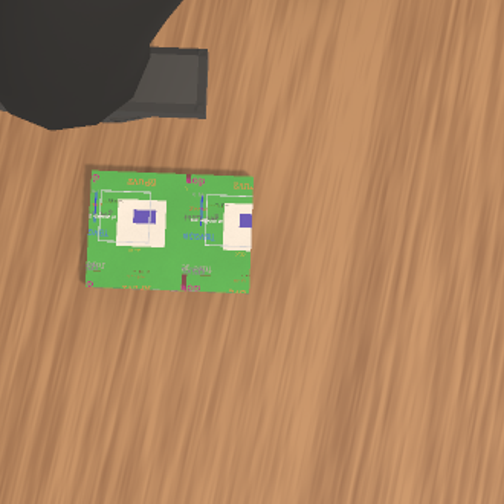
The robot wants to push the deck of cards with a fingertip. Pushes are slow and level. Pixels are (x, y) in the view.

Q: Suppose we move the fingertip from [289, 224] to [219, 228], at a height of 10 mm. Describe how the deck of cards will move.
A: It slides along with almost no turn.
